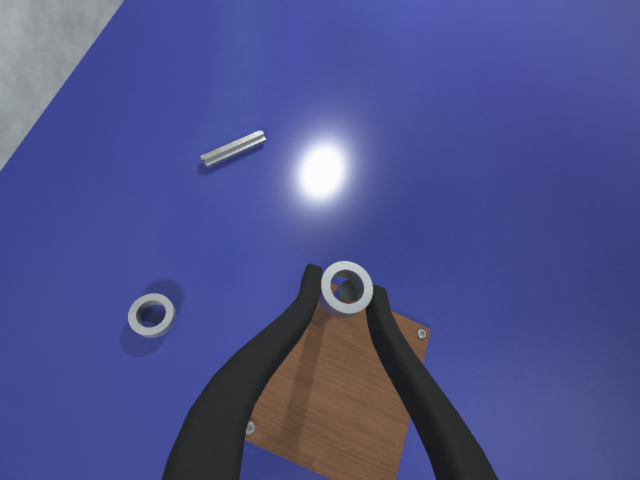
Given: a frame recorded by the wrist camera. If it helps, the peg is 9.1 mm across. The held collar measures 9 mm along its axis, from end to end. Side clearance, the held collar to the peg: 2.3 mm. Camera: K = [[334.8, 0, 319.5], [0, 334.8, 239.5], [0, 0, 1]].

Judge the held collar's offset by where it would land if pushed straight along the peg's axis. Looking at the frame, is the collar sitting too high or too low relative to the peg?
Too low

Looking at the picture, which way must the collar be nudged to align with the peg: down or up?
Up

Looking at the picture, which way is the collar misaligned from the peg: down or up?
Down

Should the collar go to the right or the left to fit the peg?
It should go to the right.
